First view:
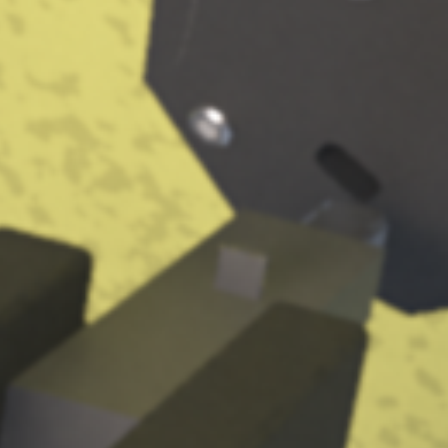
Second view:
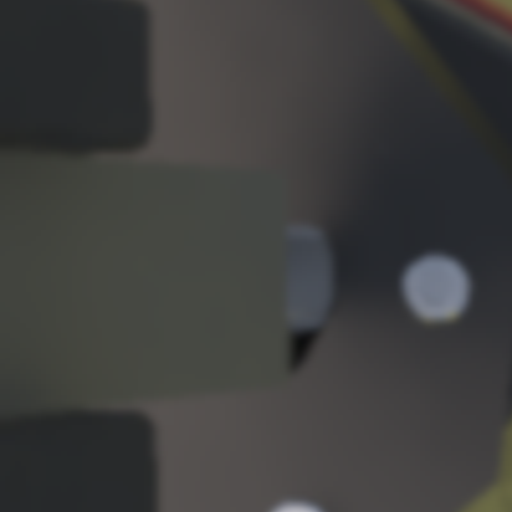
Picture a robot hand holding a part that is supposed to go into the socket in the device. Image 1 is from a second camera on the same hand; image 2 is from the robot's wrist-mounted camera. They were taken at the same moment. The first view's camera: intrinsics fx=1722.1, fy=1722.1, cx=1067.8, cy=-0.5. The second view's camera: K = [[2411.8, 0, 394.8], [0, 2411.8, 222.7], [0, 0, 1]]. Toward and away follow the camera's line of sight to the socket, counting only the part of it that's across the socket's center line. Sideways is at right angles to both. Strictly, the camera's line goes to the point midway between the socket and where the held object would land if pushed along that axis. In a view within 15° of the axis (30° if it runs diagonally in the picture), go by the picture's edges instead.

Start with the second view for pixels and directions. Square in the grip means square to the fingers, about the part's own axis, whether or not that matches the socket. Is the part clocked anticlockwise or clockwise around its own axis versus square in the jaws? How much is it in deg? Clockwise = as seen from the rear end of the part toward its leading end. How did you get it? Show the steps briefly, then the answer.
Across its leading end, its midline runs from [314, 245] to [315, 311]
Square in the fingers, that would run from [314, 245] to [315, 311]
So it's rolled about 0°
Final answer: 0 deg
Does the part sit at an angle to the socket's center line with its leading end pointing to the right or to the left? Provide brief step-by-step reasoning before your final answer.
Leading end at [315, 278]
30 mm back along its center line: [93, 282]
If it were straight, that would be at [265, 357]
The difference has a component of 175.9 px to the left
At about 17.21 px/mm, that's 175.9 / 17.21 = 10.2 mm
Its rear end leans asin(10.2 / 30) = 20° that way, so its leading end points to the right
Final answer: Right
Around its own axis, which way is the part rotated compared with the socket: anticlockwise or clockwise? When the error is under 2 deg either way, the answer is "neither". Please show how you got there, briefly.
Across its leading end, its midline runs from [314, 245] to [315, 311]
Matched to the socket, that would run from [330, 250] to [299, 306]
So it's rolled about 32° anticlockwise
Final answer: Anticlockwise
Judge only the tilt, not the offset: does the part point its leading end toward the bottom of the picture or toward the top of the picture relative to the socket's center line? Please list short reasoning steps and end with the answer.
Leading end at [315, 278]
30 mm back along its center line: [93, 282]
If it were straight, that would be at [265, 357]
The difference has a component of 67.5 px toward the top of the picture
At about 17.1 px/mm, that's 67.5 / 17.1 = 3.9 mm
Its rear end leans asin(3.9 / 30) = 7° that way, so its leading end points toward the bottom of the picture
Final answer: Down
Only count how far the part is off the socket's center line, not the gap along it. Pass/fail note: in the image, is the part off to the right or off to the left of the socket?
Off to the right
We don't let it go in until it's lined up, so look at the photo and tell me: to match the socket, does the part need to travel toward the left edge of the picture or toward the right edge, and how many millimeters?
Toward the left edge, 2.2 mm
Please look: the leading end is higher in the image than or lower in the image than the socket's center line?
Higher
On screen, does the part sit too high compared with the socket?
Yes
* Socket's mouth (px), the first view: [348, 172]
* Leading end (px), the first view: [361, 217]
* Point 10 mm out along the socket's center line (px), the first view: [286, 231]
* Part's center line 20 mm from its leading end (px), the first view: [270, 297]
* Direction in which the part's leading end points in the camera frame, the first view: [0.02, -0.24, 0.97]
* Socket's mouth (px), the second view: [288, 321]
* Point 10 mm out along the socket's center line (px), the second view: [272, 347]
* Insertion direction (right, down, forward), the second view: [0.06, -0.13, 0.99]
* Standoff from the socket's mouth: 2.8 mm
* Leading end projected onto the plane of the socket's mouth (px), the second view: [318, 272]
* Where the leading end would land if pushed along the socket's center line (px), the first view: [378, 201]
